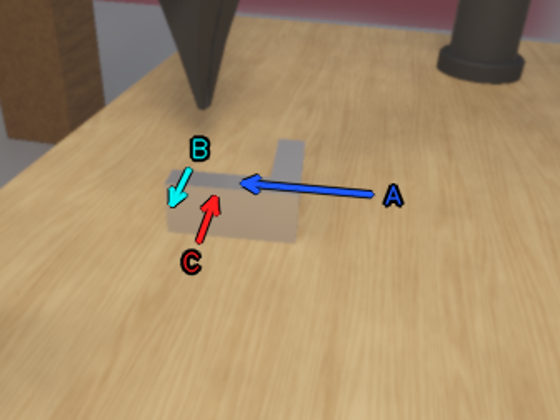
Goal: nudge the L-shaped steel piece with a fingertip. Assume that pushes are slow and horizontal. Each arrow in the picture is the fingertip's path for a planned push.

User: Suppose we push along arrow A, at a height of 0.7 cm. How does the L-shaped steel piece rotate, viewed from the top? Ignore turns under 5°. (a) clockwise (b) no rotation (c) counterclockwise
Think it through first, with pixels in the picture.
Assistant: The push goes from [370, 194] to [244, 183].
In the picture, it goes mostly left.
The center of mass is at [257, 195]. Projected to the push's height, it's at [256, 208].
The push's line passes above the center of mass.
Pushing left, above the center of mass, turns it counterclockwise.
Answer: c
